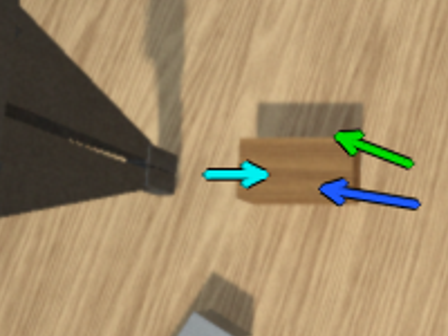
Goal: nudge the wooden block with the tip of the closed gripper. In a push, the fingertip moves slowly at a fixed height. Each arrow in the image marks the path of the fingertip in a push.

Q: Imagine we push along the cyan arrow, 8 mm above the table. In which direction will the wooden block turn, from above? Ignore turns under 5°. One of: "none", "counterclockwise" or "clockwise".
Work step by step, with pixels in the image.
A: The push goes from (207, 174) to (263, 174).
In the image, it goes mostly right.
The center of mass is at (301, 172).
The push's line passes through the center of mass.
Pushing right, through the center of mass, slides it with almost no turn.
Answer: none
